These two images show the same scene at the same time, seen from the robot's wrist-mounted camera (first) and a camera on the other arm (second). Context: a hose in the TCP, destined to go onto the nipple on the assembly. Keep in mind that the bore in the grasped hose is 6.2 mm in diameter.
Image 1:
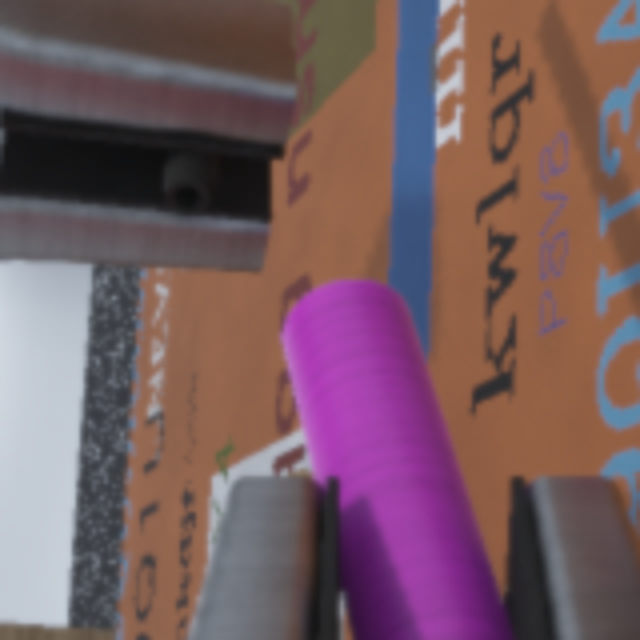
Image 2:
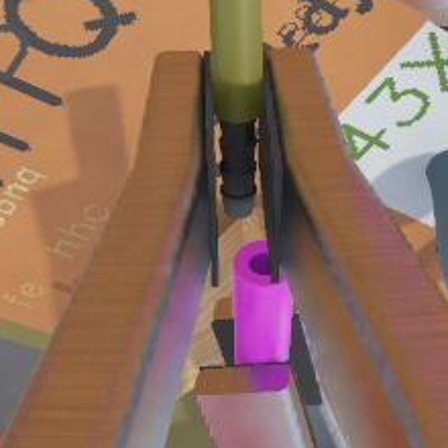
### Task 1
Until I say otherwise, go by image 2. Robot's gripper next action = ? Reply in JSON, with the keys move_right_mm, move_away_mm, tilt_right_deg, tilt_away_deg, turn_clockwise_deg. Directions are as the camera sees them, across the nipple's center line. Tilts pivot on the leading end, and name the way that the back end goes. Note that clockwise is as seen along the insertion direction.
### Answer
{"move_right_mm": -4.4, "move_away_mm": -16.1, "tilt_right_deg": 0, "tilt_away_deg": -11, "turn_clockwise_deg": 0}
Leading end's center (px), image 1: [346, 328]
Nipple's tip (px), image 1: [187, 198]
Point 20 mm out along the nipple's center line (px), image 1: [170, 318]
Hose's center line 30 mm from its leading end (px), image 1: [414, 574]
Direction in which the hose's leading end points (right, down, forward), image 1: [-0.16, -0.70, 0.69]
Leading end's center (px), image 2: [264, 262]
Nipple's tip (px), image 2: [238, 210]
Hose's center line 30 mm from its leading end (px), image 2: [261, 349]
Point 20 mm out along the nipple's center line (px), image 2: [239, 303]
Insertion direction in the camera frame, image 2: [-0.04, -0.88, -0.47]
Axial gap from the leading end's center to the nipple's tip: 24.3 mm
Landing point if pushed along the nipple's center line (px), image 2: [265, 154]
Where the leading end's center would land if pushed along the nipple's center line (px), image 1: [348, 179]

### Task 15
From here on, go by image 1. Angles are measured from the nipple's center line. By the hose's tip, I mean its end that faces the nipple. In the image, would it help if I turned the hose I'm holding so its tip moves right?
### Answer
Yes

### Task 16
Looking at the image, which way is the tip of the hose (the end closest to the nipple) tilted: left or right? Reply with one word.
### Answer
left
